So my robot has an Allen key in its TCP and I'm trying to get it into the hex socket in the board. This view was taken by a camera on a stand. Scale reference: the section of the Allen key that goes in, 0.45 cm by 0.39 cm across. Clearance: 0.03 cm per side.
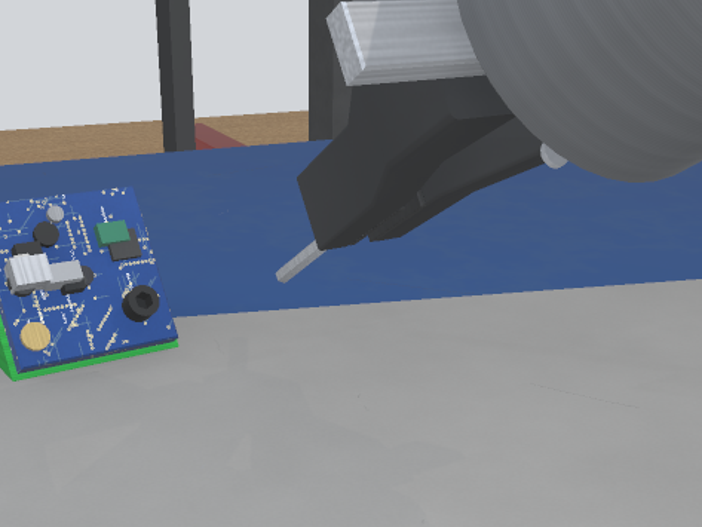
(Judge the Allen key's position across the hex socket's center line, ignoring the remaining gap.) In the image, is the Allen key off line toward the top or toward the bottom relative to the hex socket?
Toward the top
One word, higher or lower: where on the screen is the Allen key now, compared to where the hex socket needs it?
higher
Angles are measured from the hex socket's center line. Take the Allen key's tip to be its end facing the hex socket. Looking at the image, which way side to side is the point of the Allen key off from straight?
Right
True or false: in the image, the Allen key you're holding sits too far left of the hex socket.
False
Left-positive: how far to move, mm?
38.4 mm
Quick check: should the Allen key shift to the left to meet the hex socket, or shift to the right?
It should shift to the left.
